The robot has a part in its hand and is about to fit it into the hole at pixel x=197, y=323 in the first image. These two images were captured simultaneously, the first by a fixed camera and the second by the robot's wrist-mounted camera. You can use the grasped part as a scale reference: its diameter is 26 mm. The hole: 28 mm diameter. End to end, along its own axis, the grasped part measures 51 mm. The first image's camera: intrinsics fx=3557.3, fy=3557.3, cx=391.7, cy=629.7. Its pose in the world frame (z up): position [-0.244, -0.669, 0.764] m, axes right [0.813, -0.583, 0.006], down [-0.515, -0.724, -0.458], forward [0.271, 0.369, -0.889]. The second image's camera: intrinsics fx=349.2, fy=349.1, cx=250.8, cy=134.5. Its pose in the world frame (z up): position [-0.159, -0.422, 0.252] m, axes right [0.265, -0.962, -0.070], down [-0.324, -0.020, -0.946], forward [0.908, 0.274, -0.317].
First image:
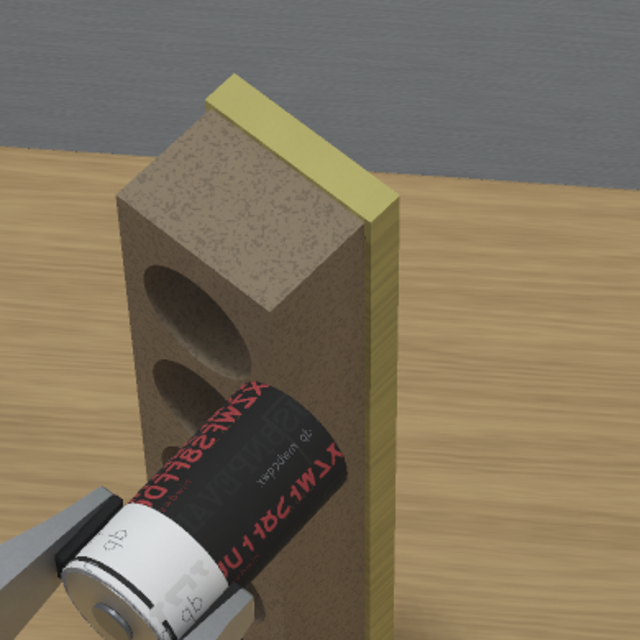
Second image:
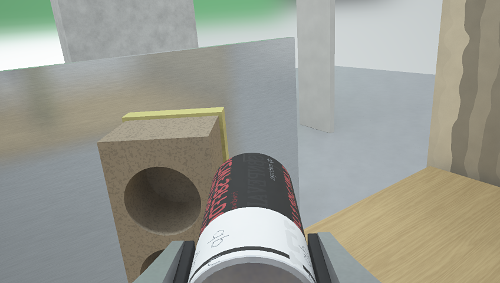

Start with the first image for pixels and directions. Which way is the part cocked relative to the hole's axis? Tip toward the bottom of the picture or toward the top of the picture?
Up
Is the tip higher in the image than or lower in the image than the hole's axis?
Lower
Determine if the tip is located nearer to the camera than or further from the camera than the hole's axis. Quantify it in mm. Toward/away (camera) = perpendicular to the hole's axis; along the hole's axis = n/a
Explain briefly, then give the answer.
The first image: tip at (294, 433), hole at (197, 323)
The second image: tip at (251, 189), hole at (162, 202)
Let g be the gap along the axis, d the offset away from the first image's camera, and s the offset downward in the first image
s ≈ 27.2 mm
In the first image it looks 0.8 mm out along the axis: 0.93 g + 0.37 d - 0.01 s = 0.8
In the second image it looks -16.1 mm out along the axis: 0.55 g + 0.82 d - 0.15 s = -16.1
Solving: g = 9.5 mm, d = -21.0 mm
Answer: Nearer, 21.0 mm
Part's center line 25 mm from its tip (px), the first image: (205, 525)
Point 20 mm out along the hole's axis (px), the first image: (124, 390)
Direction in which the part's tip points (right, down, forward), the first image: [0.63, -0.69, 0.36]
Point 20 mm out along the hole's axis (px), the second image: (144, 235)
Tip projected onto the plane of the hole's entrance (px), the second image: (253, 177)
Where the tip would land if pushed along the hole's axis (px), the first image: (327, 400)
